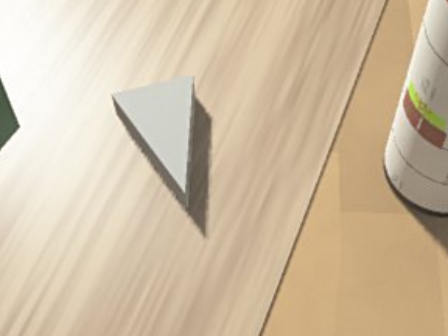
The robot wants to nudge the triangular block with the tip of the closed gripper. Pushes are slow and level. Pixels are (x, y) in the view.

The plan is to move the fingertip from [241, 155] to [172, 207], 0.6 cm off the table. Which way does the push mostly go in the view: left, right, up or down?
left

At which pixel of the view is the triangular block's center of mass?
[164, 128]

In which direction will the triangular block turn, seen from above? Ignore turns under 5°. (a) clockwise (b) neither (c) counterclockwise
a
